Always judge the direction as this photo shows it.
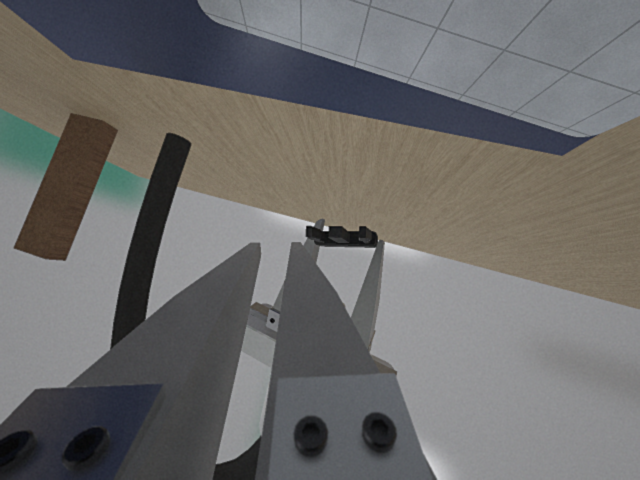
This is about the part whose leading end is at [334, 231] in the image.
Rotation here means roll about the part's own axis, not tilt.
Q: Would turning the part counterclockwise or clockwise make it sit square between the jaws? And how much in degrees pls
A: clockwise, 19 deg
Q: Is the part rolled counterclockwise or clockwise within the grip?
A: counterclockwise
